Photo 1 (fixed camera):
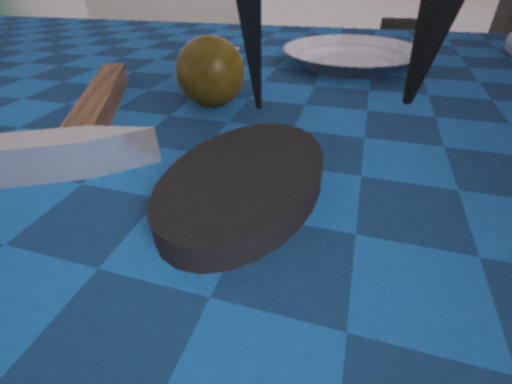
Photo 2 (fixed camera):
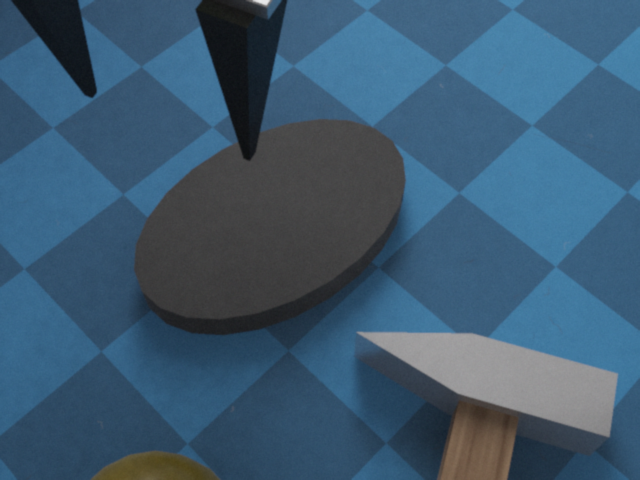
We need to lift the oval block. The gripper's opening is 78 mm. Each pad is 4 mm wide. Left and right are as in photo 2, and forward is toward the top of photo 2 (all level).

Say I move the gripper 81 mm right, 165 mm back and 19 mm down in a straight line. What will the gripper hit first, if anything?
Nothing
